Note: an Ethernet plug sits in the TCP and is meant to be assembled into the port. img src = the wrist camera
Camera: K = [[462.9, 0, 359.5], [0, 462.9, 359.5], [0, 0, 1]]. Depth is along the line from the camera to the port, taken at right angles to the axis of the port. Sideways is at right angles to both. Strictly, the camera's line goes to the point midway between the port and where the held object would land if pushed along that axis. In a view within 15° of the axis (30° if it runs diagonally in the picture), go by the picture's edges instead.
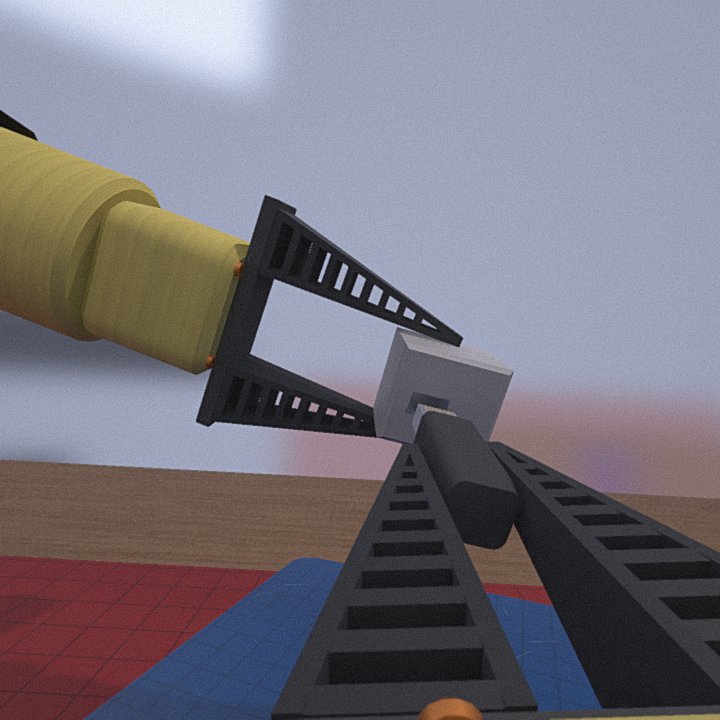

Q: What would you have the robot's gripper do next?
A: It's lined up and straight, so slide it straight in.
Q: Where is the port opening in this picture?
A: (427, 406)
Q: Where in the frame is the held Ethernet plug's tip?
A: (433, 417)
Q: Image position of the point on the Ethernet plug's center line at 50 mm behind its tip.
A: (475, 508)
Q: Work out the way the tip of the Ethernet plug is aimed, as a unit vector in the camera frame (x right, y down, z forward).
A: [-0.02, -0.24, 0.97]
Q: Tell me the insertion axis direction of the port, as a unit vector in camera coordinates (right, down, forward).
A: [-0.01, -0.23, 0.97]
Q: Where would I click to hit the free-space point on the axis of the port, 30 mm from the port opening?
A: (445, 444)
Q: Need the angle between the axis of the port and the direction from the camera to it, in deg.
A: 21°
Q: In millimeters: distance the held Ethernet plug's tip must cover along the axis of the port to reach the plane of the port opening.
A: 10 mm
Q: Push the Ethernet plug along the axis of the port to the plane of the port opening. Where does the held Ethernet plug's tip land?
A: (427, 406)
